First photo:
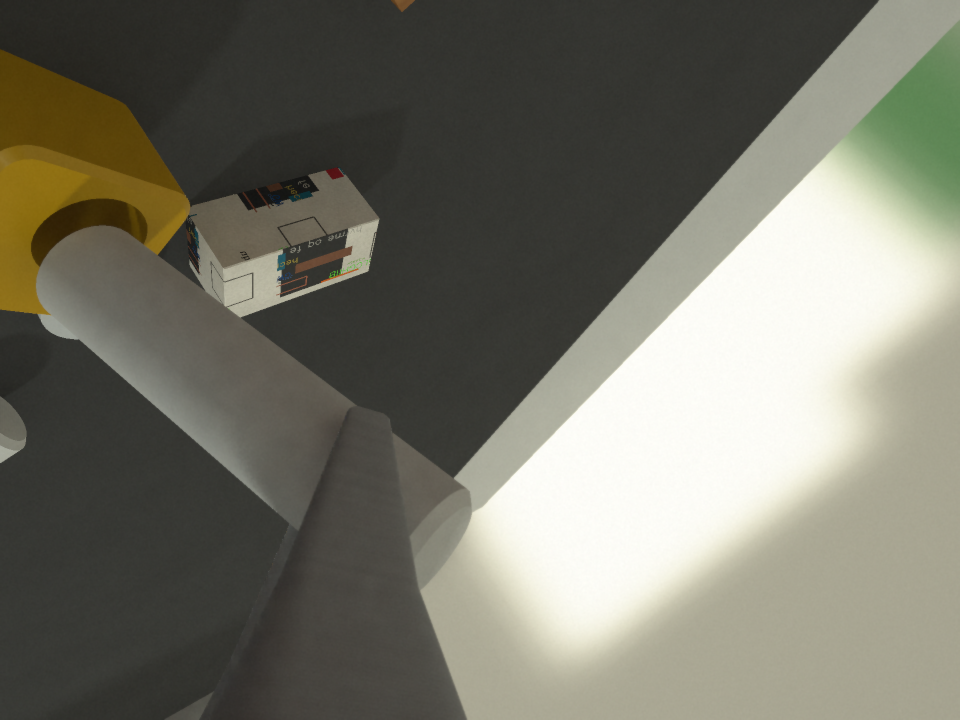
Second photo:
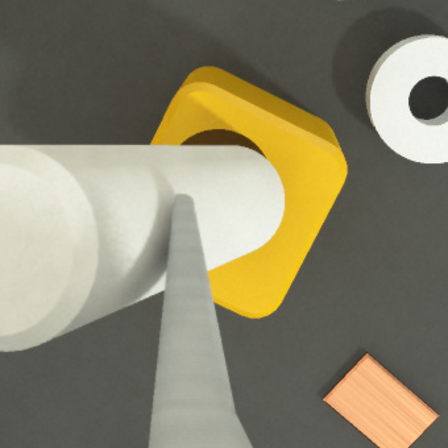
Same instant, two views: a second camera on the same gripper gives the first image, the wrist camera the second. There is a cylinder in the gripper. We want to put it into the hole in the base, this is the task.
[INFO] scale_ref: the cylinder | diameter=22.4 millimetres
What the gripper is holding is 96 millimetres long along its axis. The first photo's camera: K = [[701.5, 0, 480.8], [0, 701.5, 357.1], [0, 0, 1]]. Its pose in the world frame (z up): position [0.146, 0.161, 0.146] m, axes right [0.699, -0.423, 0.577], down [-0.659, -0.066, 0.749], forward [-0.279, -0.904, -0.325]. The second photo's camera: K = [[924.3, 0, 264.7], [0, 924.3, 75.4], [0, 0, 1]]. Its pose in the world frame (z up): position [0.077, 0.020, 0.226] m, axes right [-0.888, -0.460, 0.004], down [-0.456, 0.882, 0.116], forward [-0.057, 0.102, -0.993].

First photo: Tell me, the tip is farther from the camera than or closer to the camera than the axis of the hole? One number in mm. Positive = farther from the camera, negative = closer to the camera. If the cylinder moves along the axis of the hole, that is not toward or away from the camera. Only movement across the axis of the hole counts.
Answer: 2

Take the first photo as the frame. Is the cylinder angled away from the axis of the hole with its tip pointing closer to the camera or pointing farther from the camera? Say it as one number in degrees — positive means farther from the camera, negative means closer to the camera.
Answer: 9

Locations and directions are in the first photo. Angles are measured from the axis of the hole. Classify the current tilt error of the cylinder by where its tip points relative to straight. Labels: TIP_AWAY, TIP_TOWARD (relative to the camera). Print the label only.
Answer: TIP_AWAY
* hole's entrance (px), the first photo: (92, 240)
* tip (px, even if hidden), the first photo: (86, 270)
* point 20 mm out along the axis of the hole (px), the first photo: (131, 309)
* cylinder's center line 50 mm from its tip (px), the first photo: (247, 400)
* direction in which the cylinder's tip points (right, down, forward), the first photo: [-0.78, -0.52, 0.34]
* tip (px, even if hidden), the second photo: (234, 199)
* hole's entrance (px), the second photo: (218, 181)
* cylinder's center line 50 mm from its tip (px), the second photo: (147, 217)
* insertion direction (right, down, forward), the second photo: [0.00, -0.12, 0.99]
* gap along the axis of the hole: 5 mm
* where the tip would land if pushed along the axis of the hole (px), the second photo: (234, 193)
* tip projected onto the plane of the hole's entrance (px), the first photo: (77, 253)

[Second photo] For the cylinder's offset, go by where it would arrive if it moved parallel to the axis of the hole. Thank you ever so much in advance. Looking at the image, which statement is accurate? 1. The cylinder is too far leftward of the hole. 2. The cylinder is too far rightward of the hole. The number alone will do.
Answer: 2

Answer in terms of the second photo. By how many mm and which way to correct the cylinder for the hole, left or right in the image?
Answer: 3 mm left
